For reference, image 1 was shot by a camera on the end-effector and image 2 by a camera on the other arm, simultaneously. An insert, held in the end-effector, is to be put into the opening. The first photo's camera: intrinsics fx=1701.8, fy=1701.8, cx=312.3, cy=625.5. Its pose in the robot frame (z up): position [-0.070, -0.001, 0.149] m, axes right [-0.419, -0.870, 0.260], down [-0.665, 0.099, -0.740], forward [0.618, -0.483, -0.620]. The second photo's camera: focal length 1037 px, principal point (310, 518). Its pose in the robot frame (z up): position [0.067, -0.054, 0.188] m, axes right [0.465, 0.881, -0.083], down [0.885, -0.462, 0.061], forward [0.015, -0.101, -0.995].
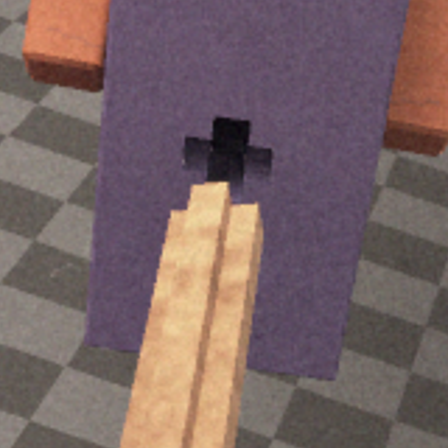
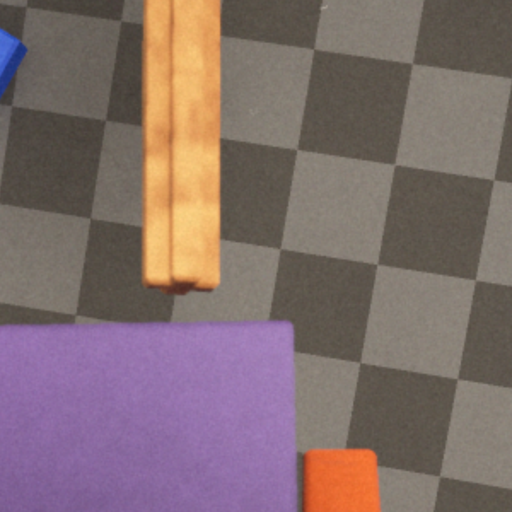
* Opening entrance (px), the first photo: (227, 159)
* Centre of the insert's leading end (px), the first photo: (218, 220)
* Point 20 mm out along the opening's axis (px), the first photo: (212, 280)
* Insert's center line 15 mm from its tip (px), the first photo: (200, 320)
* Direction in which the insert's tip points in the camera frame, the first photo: [0.05, -0.68, 0.73]
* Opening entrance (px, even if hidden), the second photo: (179, 360)
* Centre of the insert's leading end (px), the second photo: (180, 288)
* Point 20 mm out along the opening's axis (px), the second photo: (174, 154)
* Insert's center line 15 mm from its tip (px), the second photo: (181, 137)
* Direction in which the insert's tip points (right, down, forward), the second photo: [0.00, 1.00, 0.00]
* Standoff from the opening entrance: 7.4 mm
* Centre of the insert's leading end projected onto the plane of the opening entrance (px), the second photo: (182, 362)
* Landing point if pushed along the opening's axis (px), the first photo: (223, 178)
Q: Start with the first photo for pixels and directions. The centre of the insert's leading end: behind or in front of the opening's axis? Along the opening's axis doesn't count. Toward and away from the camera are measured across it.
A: Behind
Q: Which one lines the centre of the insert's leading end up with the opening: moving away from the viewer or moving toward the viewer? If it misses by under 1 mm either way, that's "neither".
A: Toward
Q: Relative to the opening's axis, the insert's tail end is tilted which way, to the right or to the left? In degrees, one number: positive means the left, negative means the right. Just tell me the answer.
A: 1
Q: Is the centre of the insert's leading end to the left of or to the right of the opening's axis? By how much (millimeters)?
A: 0.1 mm left
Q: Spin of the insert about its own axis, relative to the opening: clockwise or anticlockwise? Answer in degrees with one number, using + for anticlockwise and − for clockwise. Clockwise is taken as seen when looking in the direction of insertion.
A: 16
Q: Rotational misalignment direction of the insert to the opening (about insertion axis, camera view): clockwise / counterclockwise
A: counterclockwise
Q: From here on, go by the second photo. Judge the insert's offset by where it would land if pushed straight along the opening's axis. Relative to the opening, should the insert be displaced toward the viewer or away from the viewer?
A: Toward the viewer
